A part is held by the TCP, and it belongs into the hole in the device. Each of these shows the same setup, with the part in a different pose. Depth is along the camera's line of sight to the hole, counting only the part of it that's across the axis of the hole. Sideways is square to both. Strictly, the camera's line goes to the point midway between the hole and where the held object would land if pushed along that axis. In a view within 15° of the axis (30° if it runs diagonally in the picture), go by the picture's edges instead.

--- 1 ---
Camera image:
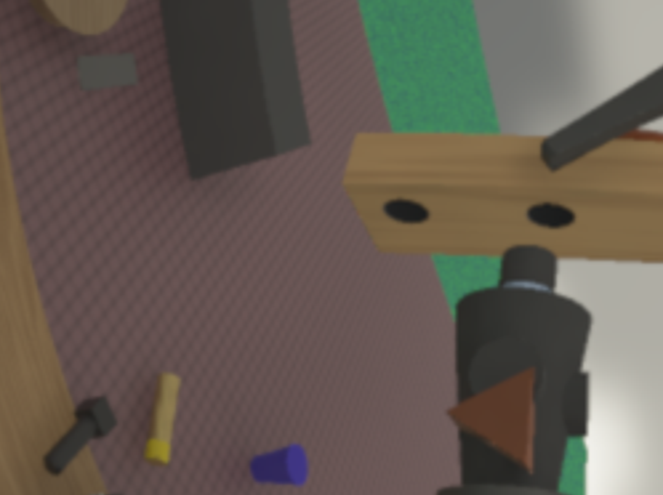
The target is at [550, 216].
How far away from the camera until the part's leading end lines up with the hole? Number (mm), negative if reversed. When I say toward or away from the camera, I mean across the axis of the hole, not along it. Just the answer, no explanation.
27.7

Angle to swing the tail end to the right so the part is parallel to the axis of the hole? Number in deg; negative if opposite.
0

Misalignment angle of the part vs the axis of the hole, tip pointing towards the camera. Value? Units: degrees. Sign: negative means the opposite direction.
0
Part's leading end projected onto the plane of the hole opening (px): [545, 149]
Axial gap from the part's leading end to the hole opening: 25.8 mm

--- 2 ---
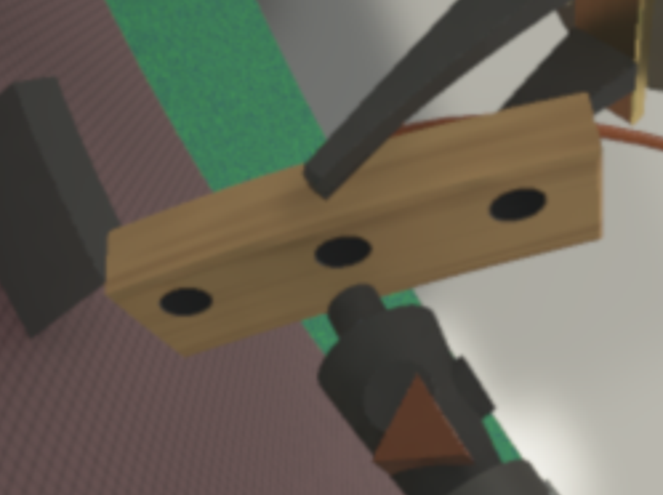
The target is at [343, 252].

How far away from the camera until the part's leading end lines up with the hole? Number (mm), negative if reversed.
-2.3

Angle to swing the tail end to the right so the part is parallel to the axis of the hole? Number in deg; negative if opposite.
-19
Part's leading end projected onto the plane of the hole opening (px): [345, 257]
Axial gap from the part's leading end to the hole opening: 10.0 mm

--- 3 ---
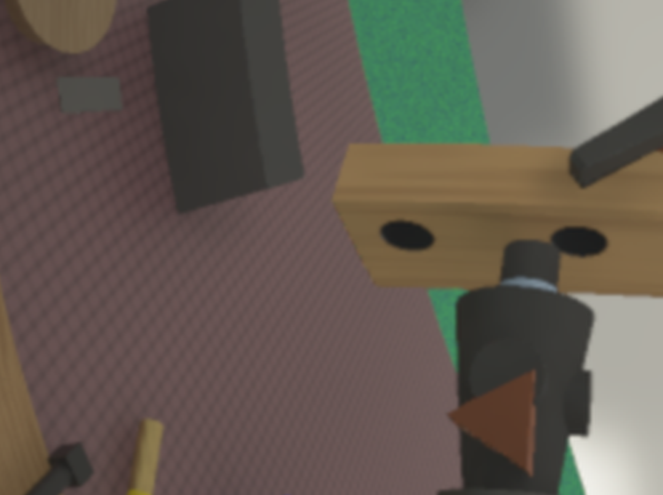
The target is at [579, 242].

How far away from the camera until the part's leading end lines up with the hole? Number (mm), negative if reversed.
6.6

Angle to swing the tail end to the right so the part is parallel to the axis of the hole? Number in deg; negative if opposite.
0

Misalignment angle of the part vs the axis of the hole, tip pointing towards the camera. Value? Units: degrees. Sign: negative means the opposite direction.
7
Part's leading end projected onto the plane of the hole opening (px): [537, 219]
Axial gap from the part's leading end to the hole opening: 7.2 mm

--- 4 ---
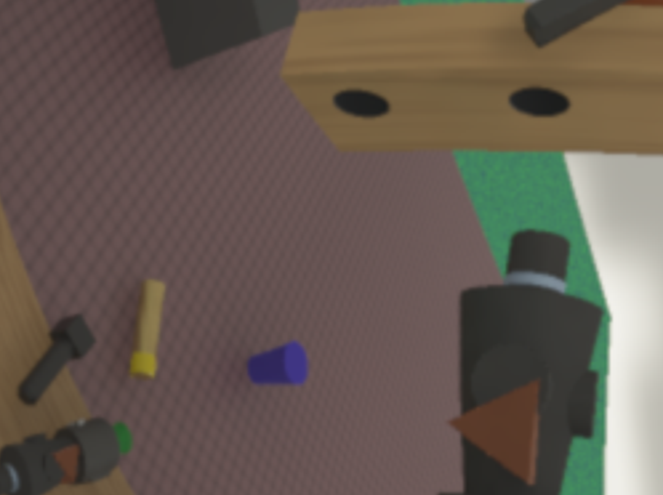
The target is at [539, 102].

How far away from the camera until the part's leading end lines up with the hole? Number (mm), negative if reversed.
-2.4

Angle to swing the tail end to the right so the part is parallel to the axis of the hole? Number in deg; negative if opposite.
3
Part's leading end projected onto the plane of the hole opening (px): [555, 109]
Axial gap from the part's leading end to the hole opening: 26.8 mm
